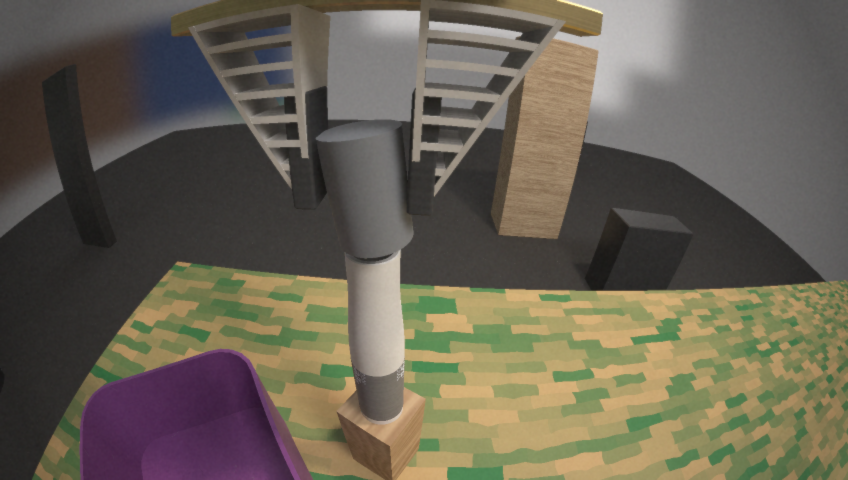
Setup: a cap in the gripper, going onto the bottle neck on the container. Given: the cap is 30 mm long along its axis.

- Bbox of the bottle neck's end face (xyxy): [344, 233, 400, 264]
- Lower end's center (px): x=376, y=236
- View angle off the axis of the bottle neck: 56.7°
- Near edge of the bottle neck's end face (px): x=372, y=264
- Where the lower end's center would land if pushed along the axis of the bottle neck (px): x=376, y=249
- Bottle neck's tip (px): x=372, y=247
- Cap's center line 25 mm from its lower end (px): x=361, y=148
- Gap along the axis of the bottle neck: 4 mm
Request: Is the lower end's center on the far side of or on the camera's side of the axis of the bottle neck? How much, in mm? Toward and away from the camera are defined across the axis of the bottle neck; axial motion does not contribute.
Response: Camera's side, 1 mm
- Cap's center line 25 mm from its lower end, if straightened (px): x=376, y=147
